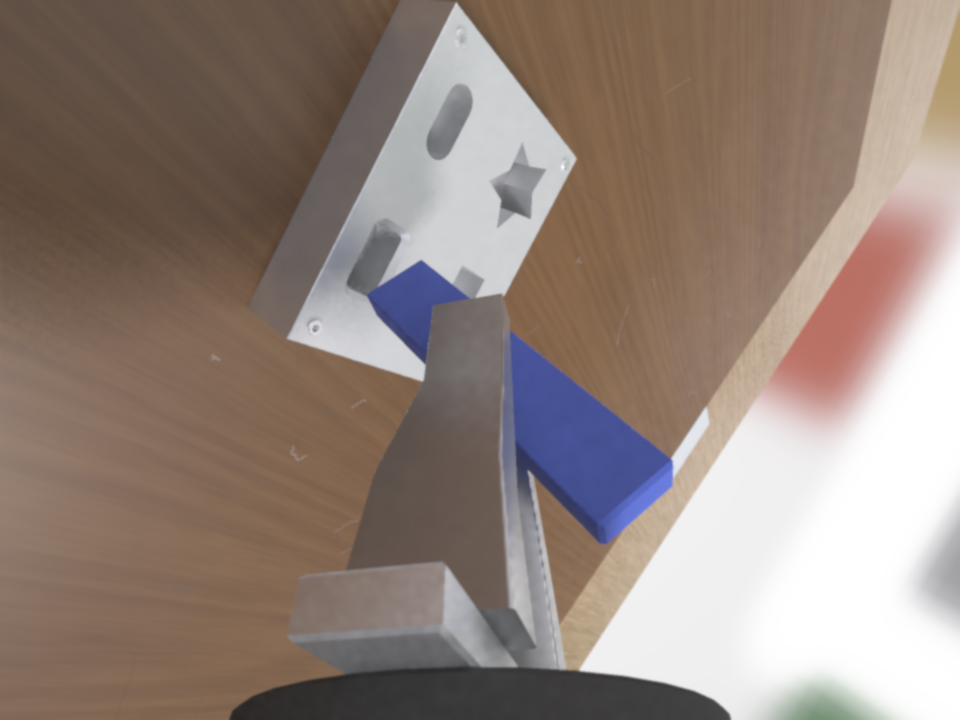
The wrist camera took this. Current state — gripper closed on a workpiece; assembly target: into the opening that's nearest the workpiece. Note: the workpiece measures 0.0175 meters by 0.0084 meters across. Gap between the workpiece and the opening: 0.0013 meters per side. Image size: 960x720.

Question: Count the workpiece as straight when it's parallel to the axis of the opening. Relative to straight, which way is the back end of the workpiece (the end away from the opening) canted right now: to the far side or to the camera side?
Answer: Camera side
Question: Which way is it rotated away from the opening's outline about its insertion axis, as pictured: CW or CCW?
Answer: CW
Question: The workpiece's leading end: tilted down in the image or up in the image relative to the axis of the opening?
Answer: Up
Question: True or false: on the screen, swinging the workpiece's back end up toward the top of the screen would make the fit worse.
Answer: False
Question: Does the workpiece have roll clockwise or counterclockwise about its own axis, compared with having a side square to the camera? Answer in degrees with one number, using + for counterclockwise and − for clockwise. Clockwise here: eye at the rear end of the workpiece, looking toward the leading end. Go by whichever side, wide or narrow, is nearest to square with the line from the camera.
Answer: -19
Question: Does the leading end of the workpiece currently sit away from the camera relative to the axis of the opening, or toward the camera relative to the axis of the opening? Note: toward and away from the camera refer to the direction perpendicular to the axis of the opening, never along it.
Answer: Toward
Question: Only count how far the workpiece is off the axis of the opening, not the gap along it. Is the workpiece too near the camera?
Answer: Yes
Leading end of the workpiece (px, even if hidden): (398,287)
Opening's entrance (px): (378,262)
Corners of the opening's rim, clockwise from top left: (381,222), (407,238), (375,300), (347,288)
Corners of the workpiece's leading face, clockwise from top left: (368,293), (419,261), (426,280), (377,312)
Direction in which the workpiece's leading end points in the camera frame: [-0.57, -0.52, 0.63]
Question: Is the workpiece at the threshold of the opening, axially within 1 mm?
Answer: No
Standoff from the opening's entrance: 13 mm
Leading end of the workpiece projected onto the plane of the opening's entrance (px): (368,270)
